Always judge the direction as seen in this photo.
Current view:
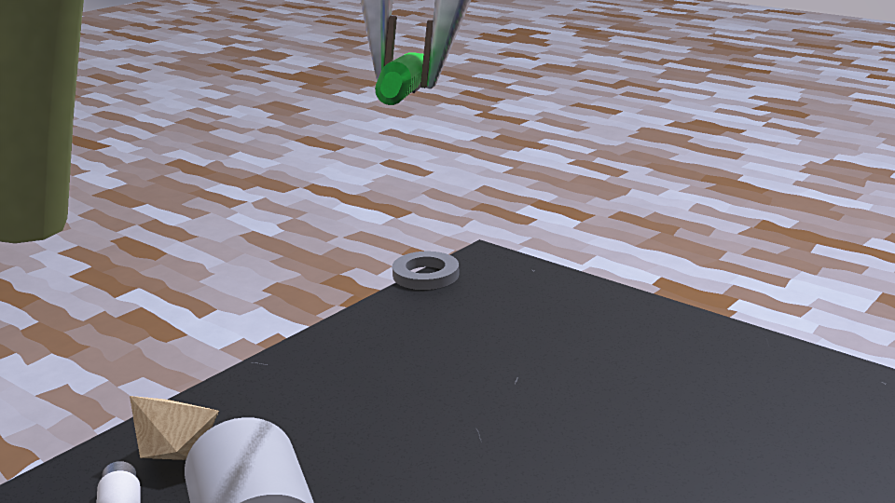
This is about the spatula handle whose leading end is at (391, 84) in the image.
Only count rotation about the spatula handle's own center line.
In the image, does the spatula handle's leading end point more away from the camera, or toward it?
Toward
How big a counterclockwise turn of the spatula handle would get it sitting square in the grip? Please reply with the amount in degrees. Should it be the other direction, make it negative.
17
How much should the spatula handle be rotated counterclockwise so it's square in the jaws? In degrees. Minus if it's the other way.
17
